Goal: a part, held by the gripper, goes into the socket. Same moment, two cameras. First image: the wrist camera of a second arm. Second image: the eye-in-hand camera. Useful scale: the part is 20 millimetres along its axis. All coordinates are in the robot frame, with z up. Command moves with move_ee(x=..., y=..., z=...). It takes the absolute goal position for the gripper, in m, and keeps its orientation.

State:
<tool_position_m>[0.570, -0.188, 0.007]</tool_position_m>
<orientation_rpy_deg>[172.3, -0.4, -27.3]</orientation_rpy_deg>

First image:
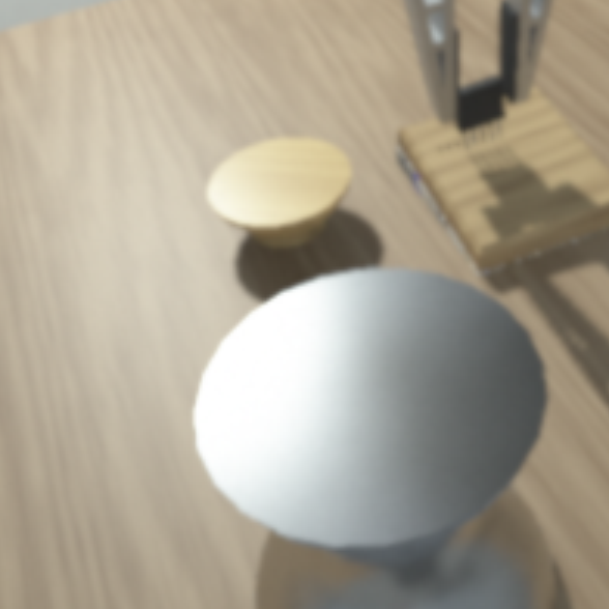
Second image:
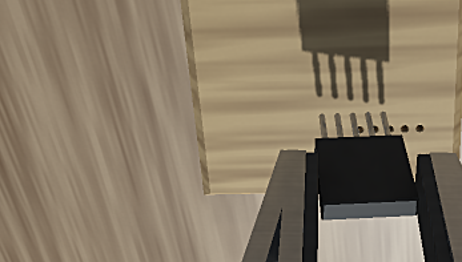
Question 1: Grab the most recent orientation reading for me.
[172.3, -0.4, -27.3]
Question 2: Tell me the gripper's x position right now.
0.570 m
